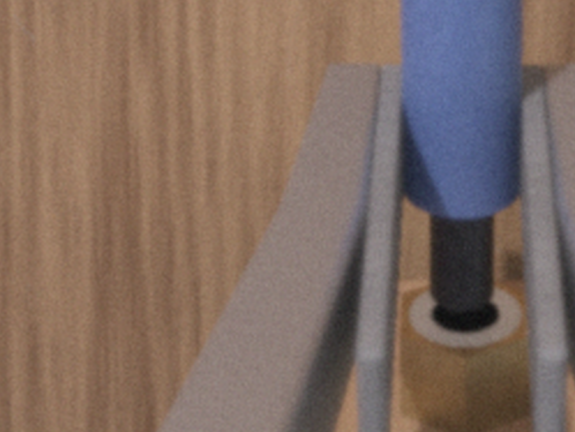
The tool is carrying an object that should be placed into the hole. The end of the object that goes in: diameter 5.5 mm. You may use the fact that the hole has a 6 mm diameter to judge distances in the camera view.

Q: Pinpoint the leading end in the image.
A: (461,300)
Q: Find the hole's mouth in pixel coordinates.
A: (465,314)
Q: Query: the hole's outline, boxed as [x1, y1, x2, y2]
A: [431, 295, 499, 333]
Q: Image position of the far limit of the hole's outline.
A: (465,294)
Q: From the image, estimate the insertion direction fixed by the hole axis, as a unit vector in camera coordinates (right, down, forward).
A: [0.00, 0.92, 0.40]
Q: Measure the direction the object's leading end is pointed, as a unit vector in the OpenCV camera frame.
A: [0.00, 0.92, 0.40]
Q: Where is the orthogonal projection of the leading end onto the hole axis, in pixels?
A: (465,284)
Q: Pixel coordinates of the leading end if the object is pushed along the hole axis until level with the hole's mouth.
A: (461,330)
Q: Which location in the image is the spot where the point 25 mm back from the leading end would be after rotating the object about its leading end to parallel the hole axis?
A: (461,35)
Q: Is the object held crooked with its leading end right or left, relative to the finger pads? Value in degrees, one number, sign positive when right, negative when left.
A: 0
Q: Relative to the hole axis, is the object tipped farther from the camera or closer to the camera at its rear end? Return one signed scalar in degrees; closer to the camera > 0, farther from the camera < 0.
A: 0
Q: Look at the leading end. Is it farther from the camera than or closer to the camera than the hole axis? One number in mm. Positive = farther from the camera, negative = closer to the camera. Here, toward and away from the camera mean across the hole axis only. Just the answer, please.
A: -2.4
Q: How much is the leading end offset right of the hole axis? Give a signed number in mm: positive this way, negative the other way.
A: -0.3
